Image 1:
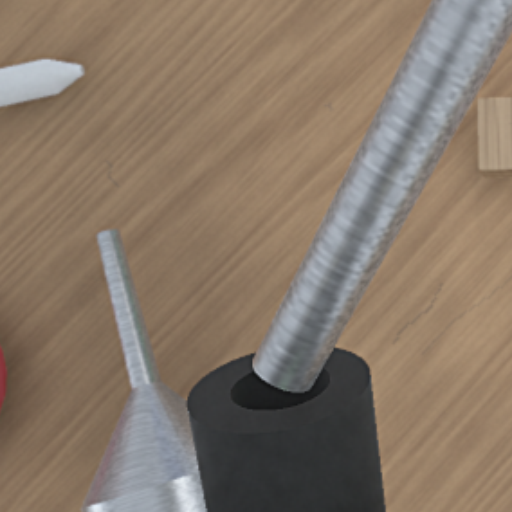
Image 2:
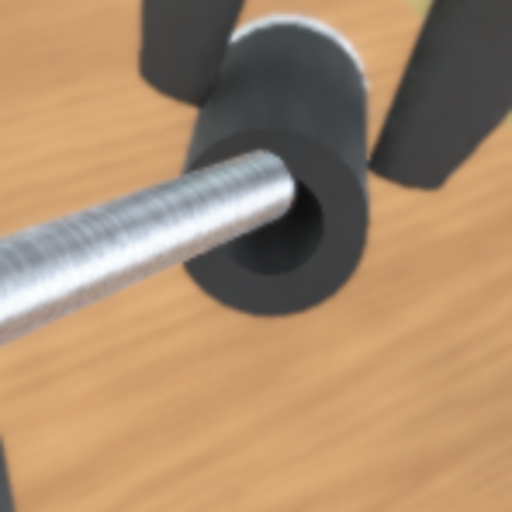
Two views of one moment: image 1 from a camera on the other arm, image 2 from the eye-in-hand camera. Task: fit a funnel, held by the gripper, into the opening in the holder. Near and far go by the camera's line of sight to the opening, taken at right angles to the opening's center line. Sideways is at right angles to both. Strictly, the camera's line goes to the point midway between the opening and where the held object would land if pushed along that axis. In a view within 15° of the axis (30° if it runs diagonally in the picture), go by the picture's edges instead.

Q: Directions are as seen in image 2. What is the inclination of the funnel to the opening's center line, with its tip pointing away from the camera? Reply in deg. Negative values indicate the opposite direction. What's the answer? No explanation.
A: 2

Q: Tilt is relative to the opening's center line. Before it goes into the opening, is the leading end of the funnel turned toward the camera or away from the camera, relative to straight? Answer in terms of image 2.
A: away

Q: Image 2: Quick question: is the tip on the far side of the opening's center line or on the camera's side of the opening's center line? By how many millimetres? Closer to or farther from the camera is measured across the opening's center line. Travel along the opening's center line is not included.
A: camera's side, 5 mm

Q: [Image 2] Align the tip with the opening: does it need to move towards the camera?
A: no

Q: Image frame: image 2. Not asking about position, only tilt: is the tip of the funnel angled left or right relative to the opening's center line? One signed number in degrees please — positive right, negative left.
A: 32

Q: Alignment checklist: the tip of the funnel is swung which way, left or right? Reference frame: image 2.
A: right
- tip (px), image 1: (282, 372)
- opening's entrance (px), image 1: (280, 385)
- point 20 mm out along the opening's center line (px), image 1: (251, 186)
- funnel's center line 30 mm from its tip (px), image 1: (437, 81)
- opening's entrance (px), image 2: (269, 223)
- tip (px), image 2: (263, 185)
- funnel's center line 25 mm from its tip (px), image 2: (65, 264)
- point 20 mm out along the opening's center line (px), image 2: (256, 330)
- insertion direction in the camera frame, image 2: [0.01, -0.17, 0.99]
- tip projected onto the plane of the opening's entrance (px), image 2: (266, 168)
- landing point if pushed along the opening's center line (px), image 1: (288, 409)
